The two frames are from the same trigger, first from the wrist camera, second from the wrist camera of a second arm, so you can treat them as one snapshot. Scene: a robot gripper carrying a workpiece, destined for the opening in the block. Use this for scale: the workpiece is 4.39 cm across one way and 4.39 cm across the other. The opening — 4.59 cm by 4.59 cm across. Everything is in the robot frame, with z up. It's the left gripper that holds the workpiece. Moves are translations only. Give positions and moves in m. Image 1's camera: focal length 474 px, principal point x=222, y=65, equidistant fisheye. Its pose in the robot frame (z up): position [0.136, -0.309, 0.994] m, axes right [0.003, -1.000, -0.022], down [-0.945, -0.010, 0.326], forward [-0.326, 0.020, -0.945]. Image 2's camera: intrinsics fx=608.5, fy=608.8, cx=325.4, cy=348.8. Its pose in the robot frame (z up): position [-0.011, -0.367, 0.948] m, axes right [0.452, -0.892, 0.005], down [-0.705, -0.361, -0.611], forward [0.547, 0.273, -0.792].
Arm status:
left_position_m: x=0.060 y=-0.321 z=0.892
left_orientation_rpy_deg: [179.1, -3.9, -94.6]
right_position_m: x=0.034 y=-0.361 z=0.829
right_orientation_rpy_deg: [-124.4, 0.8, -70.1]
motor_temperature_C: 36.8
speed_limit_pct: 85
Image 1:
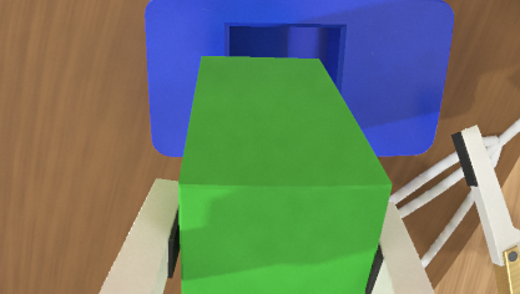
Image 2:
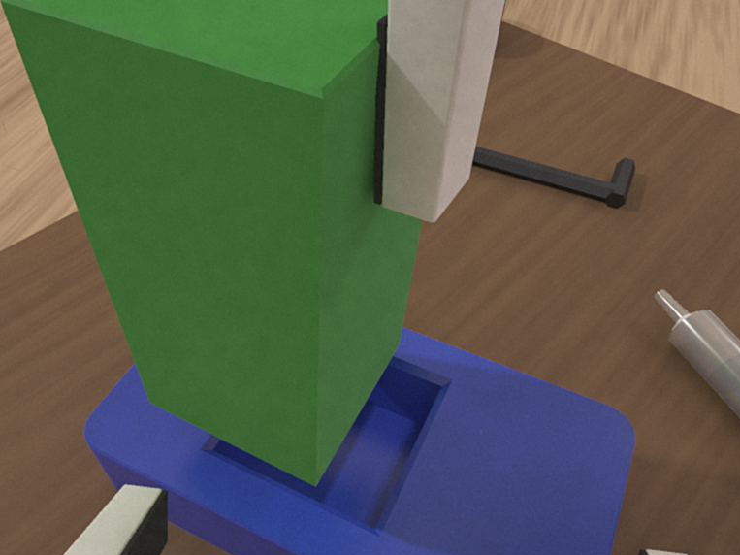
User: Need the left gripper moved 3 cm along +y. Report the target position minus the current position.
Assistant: x=0.000 y=0.030 z=0.000
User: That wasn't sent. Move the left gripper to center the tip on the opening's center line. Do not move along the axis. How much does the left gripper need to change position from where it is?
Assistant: x=0.006 y=-0.012 z=0.000
